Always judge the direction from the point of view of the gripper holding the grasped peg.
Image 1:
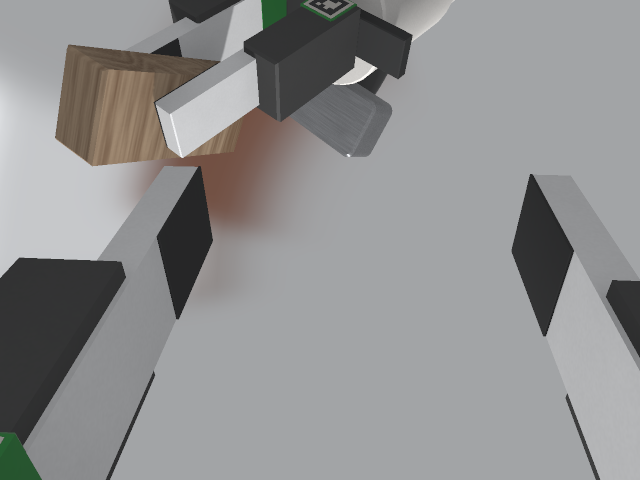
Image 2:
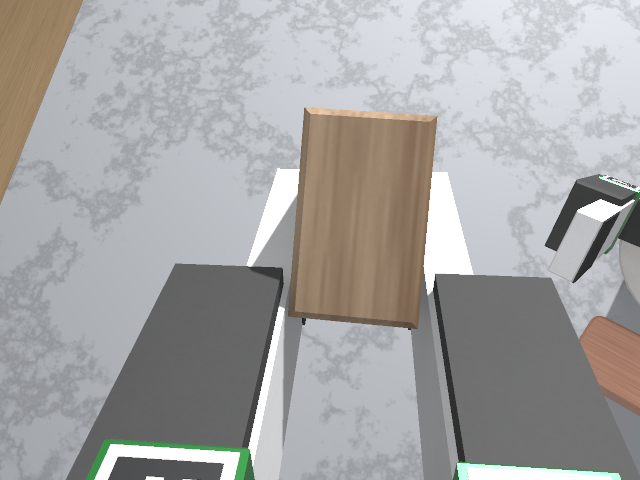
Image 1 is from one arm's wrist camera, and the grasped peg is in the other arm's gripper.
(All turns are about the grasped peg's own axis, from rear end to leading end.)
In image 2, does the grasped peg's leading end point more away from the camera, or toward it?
Away
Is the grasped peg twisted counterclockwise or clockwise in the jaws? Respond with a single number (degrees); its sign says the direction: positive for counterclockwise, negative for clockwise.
-2.9
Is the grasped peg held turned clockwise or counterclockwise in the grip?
Clockwise
